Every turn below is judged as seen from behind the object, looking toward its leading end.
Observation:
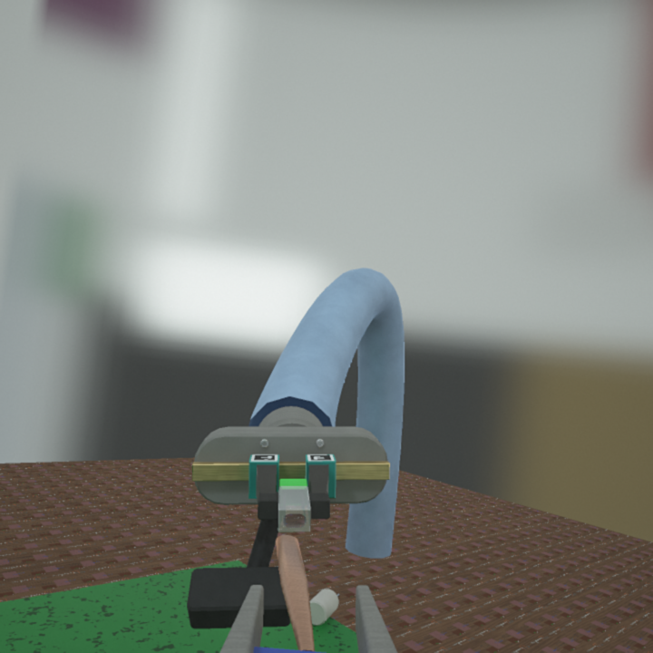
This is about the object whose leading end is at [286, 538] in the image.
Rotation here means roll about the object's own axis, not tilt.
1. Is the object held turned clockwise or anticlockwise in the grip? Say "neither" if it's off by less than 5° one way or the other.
clockwise
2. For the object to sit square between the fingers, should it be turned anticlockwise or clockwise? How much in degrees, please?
anticlockwise, 9°
